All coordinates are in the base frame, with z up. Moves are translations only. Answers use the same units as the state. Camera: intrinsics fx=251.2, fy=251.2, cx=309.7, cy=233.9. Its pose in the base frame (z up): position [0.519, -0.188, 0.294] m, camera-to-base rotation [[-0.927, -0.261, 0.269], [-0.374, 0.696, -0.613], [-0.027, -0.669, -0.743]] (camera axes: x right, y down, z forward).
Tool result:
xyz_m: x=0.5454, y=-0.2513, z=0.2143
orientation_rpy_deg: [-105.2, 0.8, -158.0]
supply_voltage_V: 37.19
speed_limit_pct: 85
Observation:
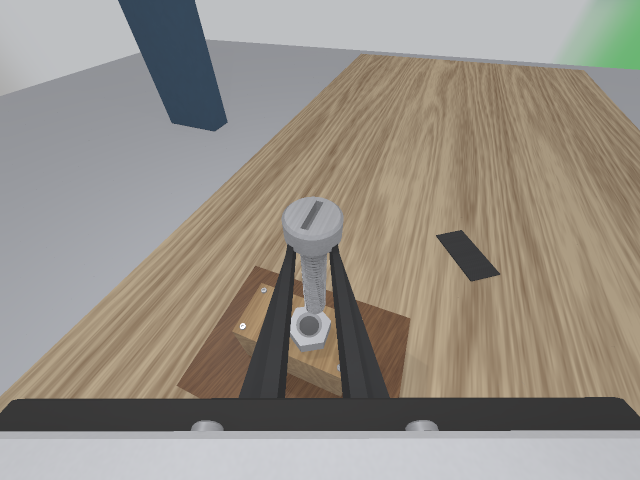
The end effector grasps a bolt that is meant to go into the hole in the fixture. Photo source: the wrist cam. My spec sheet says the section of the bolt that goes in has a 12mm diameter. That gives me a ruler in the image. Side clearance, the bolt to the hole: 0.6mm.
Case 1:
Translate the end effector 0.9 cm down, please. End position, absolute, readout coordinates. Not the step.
x=0.5454, y=-0.2513, z=0.2053
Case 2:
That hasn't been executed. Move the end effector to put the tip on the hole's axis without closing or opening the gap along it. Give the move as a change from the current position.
x=0.0039, y=0.0016, z=0.0000
